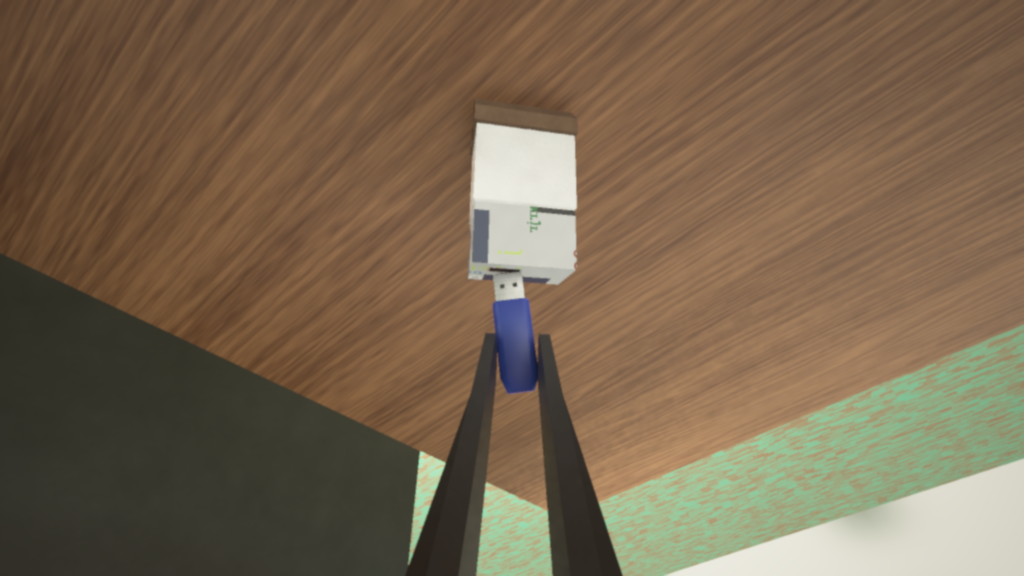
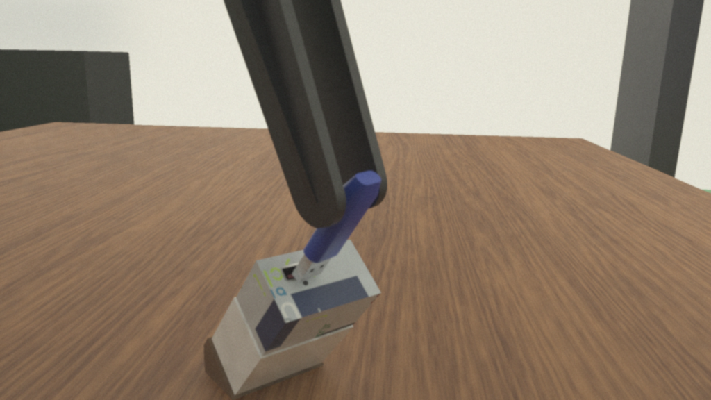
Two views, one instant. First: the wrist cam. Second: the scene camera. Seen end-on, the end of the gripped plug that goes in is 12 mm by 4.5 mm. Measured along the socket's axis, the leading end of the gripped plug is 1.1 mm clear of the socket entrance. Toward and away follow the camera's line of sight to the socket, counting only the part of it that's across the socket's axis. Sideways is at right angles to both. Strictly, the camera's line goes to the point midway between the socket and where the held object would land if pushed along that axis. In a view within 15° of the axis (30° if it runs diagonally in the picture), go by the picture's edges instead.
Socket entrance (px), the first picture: (504, 270)
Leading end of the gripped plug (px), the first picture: (507, 274)
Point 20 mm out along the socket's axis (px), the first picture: (503, 317)
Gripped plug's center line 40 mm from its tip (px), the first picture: (518, 370)
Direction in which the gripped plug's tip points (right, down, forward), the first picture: [-0.12, -0.94, 0.31]
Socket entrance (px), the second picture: (299, 271)
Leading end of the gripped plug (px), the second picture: (306, 273)
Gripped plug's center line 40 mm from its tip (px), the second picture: (356, 196)
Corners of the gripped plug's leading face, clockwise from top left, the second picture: (291, 274), (313, 264), (321, 273), (298, 283)
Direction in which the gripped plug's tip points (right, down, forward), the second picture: [-0.45, 0.70, 0.55]
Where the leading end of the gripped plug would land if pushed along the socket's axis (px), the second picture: (305, 275)
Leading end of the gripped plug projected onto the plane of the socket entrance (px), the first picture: (507, 272)

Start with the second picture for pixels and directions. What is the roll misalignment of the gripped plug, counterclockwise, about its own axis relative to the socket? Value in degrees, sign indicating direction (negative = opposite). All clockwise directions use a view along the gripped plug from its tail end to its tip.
11

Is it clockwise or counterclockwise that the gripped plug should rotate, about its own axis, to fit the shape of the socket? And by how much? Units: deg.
Clockwise, 11 degrees

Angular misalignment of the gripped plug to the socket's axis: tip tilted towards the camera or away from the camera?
Towards

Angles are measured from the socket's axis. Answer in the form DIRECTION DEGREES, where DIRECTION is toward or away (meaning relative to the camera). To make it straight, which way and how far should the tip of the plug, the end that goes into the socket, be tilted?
away 9

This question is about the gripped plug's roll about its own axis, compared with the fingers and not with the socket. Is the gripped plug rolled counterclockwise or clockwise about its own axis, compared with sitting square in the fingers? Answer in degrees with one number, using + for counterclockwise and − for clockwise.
0

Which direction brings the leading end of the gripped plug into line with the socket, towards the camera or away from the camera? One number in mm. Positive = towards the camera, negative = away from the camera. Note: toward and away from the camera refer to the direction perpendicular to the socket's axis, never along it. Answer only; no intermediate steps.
0

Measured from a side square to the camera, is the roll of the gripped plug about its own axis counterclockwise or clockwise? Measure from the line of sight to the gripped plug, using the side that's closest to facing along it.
Clockwise

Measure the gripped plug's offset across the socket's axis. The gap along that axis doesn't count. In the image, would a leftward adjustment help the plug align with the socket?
Yes

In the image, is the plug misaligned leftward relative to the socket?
No
